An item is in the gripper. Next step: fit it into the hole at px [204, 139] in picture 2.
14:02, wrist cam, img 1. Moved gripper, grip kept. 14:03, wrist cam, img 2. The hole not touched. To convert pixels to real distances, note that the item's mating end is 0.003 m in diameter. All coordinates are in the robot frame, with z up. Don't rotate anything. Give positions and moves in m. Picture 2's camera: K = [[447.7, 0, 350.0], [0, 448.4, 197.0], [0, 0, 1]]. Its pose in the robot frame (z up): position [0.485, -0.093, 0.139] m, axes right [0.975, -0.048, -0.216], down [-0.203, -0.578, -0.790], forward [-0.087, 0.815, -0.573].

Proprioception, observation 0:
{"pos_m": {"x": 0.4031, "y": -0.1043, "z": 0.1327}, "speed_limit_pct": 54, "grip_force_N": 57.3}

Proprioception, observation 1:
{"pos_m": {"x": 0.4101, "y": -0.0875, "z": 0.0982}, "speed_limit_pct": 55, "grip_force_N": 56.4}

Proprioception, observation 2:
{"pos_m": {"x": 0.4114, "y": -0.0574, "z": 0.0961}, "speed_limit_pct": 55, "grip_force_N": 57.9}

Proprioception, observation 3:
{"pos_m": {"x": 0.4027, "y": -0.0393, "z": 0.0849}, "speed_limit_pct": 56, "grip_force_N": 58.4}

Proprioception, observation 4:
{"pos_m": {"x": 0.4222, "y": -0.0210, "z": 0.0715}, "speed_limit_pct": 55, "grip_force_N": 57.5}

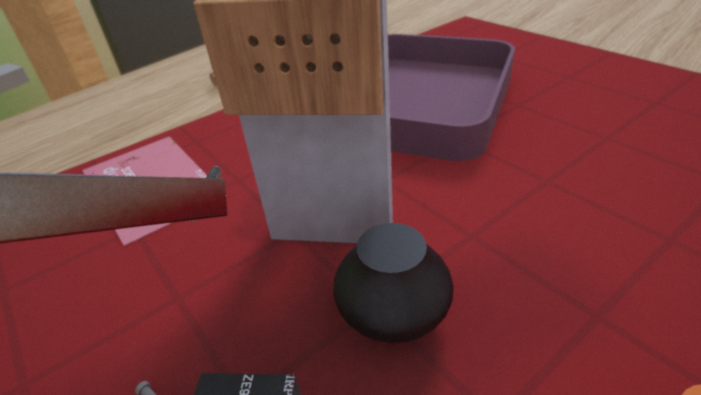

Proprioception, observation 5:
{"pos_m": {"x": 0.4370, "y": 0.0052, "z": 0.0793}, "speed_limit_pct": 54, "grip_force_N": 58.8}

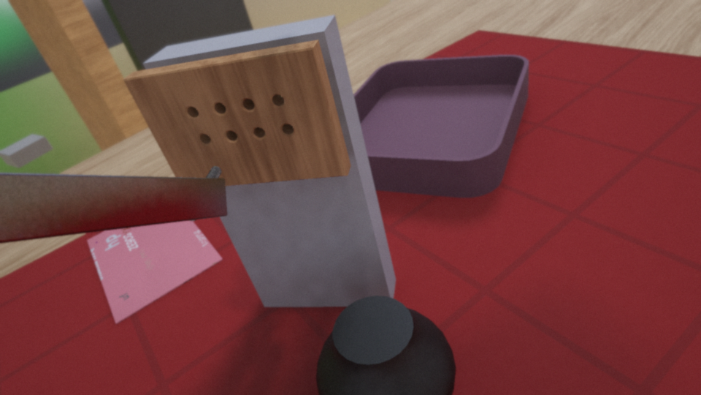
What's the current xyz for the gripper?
{"x": 0.4370, "y": 0.0052, "z": 0.0793}

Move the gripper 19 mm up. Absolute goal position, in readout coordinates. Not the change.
{"x": 0.4370, "y": 0.0052, "z": 0.0983}

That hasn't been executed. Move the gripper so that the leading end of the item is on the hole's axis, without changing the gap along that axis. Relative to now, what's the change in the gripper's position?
{"x": -0.0045, "y": 0.0010, "z": 0.0061}
